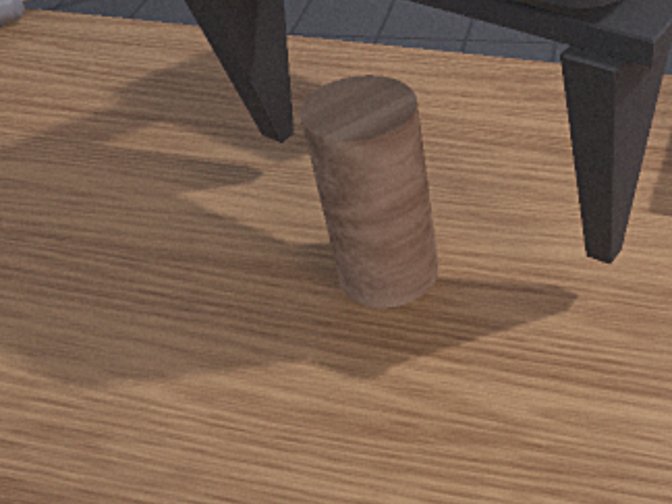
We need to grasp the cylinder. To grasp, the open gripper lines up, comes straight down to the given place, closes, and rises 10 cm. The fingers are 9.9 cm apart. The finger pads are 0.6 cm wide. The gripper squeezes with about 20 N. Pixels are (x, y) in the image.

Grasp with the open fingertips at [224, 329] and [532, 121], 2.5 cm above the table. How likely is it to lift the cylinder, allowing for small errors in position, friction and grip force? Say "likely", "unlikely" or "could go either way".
likely
